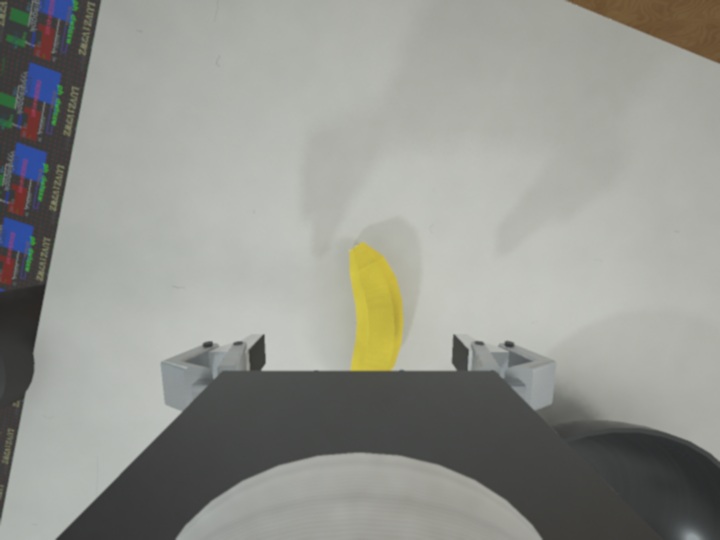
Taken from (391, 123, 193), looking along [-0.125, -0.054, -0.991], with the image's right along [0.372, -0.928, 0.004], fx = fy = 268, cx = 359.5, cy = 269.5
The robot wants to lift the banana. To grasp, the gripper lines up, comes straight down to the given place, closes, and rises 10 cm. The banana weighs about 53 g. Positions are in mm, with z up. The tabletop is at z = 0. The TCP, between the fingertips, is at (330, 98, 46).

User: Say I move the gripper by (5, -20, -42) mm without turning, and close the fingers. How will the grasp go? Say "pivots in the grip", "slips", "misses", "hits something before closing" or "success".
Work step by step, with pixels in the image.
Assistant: Open fingertips: (313, 328) and (459, 328)
Their height above the table: 4 mm
Way in: clear.
The fingers overlap it by 24 mm from their tips.
Width at the pads: 32 mm
Once gripped, the pads press on it head-on.
Weight: about 53 g
Center of mass: (375, 322), 8 mm horizontally from the middle of where it's gripped
The pads can hold that.
Answer: success

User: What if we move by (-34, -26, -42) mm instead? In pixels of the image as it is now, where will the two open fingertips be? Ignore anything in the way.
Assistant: (303, 377) and (445, 377)

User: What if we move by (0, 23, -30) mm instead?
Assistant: (248, 318) and (406, 318)

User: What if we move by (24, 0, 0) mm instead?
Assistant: (279, 311) and (469, 311)

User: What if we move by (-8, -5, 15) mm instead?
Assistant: (259, 376) and (463, 376)

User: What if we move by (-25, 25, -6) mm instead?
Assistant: (216, 365) and (394, 365)

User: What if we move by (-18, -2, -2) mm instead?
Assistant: (260, 375) and (441, 375)

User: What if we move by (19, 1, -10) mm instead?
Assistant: (279, 313) and (457, 313)
